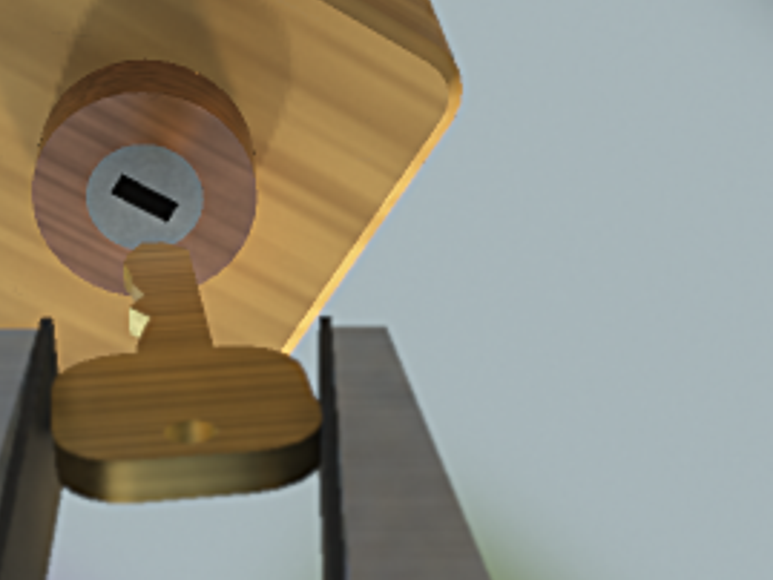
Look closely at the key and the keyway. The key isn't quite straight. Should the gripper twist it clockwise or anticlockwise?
clockwise
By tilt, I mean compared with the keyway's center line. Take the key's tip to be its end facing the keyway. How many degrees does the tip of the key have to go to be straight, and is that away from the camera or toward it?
8°, toward the camera
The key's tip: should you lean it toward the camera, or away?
toward
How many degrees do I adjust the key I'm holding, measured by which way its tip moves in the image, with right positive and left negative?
4°
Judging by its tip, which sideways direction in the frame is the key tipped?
Left
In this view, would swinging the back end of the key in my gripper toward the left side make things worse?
No
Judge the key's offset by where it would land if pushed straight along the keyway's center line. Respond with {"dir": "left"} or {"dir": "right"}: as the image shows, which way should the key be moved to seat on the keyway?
{"dir": "left"}
